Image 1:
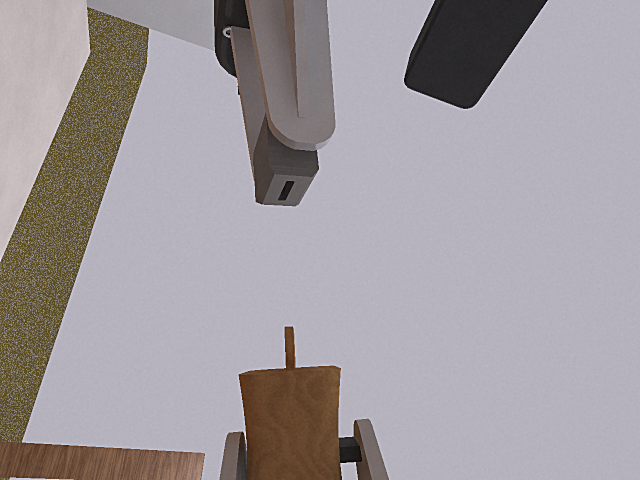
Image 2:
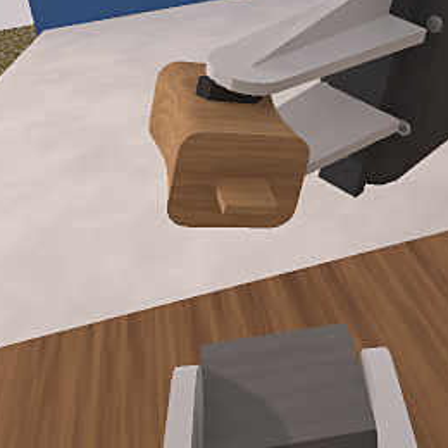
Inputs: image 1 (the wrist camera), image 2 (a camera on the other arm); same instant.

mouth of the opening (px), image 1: x=285, y=191
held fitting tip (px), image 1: x=289, y=327
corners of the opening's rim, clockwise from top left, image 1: x=286, y=180, x=295, y=181, x=285, y=200, x=277, y=200
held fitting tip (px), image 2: x=250, y=210
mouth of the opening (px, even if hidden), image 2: x=277, y=359
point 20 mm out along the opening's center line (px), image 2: x=260, y=265
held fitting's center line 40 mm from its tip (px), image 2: x=211, y=110
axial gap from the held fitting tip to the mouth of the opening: 37.4 mm
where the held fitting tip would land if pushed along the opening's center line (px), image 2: x=277, y=368
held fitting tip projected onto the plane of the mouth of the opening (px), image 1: x=279, y=190

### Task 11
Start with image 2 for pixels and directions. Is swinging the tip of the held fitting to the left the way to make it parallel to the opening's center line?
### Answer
yes

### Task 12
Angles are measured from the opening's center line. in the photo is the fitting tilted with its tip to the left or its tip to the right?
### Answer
right

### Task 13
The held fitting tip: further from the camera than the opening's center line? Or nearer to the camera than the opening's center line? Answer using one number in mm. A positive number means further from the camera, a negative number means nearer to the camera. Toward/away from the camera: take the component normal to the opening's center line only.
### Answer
1.7

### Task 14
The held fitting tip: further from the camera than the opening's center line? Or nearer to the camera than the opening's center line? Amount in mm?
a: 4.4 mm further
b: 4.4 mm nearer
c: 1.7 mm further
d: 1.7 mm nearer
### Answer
c

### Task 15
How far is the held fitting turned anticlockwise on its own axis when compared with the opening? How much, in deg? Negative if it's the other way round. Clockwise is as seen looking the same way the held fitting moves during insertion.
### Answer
16

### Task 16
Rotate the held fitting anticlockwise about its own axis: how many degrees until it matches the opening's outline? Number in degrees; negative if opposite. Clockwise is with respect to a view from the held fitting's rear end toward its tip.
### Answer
-16

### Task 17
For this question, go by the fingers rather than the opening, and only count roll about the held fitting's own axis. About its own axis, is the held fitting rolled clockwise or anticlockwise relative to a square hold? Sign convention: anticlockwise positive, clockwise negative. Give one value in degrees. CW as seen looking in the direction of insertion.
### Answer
1

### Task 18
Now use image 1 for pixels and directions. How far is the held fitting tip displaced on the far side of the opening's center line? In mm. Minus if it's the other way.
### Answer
-0.4

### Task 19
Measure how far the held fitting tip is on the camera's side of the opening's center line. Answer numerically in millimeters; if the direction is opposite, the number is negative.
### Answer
0.4
